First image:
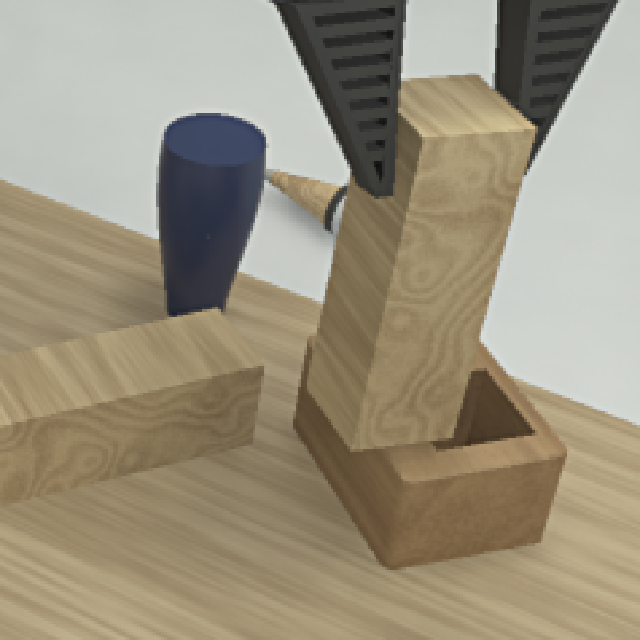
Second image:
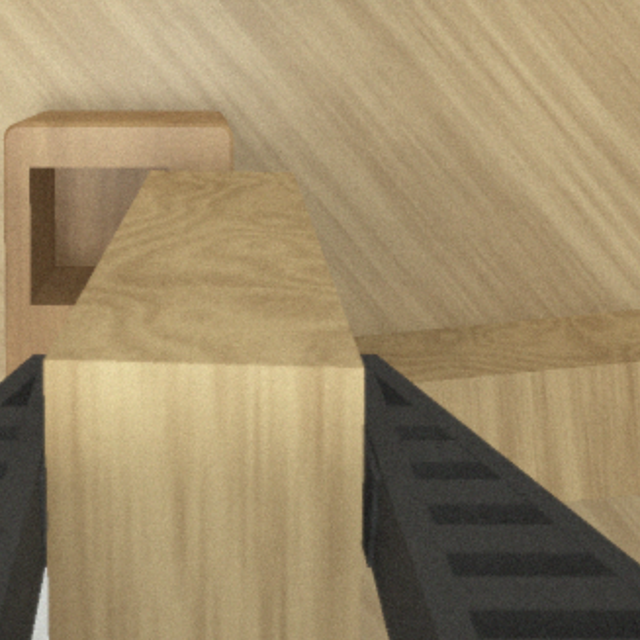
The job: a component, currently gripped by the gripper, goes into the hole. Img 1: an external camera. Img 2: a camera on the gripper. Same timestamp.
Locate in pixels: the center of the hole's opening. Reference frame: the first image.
(462, 408)
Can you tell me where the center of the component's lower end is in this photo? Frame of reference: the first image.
(377, 412)
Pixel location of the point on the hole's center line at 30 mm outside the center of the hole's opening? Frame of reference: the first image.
(483, 323)
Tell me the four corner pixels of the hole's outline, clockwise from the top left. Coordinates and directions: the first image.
(389, 384), (485, 368), (537, 434), (437, 451)
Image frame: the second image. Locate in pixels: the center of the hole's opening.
(99, 236)
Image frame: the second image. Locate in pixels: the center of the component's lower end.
(221, 241)
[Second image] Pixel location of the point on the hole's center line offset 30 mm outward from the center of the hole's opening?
(79, 275)
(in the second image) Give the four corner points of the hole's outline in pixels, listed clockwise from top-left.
(29, 167), (169, 167), (169, 305), (30, 305)
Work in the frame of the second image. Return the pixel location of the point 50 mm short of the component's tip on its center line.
(215, 333)
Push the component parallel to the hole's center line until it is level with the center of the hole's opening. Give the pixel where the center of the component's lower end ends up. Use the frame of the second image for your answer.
(221, 236)
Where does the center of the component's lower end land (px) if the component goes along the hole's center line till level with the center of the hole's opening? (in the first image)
(375, 423)
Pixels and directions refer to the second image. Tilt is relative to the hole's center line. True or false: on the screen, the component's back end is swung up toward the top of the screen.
False
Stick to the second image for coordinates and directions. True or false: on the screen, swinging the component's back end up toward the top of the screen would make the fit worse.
False
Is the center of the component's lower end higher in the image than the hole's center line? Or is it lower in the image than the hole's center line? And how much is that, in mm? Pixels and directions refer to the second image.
0.0 mm
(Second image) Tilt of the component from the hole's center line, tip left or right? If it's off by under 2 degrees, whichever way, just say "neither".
Right
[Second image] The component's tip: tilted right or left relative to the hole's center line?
Right
